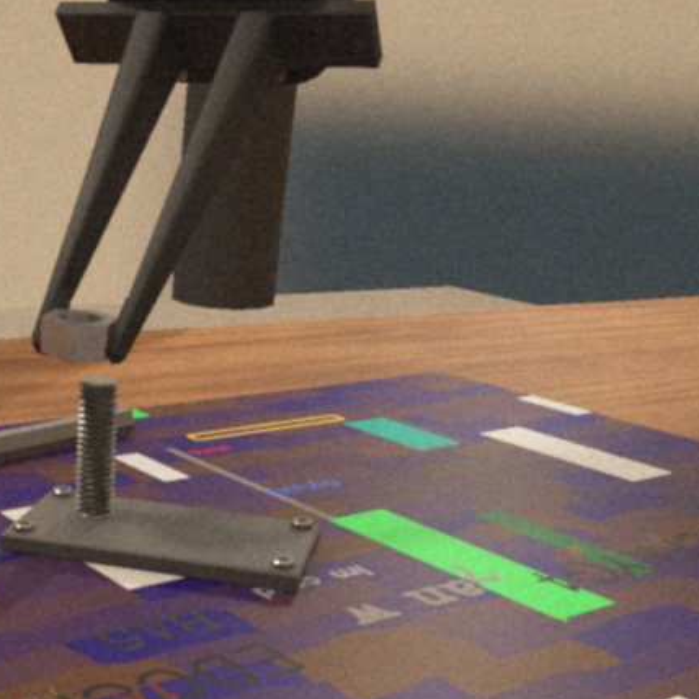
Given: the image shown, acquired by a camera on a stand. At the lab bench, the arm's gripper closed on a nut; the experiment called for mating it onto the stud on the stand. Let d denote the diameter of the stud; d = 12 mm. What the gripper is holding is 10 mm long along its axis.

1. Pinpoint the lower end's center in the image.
(78, 353)
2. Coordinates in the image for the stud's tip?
(99, 379)
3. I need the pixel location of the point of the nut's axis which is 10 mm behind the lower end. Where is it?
(80, 318)
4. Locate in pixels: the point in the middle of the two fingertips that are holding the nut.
(75, 353)
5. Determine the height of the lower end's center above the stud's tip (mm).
9.0
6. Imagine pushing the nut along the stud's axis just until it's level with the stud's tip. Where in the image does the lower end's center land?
(77, 384)
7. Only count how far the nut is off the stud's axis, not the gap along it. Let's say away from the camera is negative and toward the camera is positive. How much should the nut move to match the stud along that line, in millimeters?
-7.3 mm
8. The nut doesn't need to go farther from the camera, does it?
Yes, it does.
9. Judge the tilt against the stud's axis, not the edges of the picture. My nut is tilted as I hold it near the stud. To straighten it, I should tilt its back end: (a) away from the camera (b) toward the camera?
a
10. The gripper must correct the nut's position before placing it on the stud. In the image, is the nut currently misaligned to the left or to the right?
To the left
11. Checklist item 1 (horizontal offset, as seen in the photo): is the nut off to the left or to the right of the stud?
Left
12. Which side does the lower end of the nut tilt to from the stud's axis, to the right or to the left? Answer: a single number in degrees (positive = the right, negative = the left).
-1
